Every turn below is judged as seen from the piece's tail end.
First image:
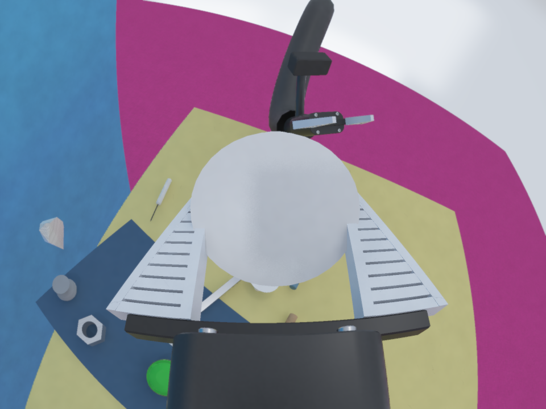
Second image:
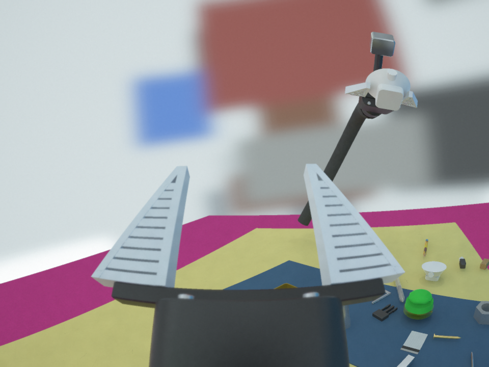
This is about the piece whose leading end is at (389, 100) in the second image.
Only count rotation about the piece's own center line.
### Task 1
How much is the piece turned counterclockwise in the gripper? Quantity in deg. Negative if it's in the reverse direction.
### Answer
-2
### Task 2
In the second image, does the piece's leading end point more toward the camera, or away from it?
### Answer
Toward
